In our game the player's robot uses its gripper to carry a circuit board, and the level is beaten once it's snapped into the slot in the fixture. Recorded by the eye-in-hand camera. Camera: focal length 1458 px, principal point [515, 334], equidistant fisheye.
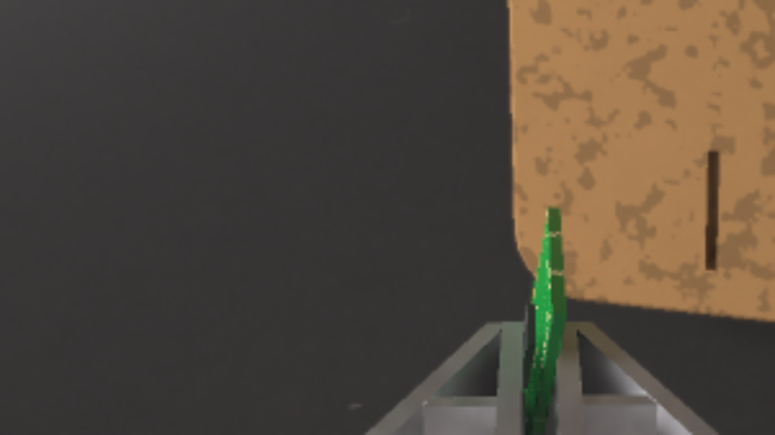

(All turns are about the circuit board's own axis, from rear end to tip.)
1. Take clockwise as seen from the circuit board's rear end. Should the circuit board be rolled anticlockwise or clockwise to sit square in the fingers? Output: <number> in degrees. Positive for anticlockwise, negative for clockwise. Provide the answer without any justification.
+10

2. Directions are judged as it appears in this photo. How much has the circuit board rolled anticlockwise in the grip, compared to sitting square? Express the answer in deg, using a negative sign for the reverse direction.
-10

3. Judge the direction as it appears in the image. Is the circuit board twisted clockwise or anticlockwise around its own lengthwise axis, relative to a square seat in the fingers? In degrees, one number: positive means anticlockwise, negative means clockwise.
-10

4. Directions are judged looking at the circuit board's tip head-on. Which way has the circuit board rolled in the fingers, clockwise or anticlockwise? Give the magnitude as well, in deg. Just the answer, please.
anticlockwise, 10°
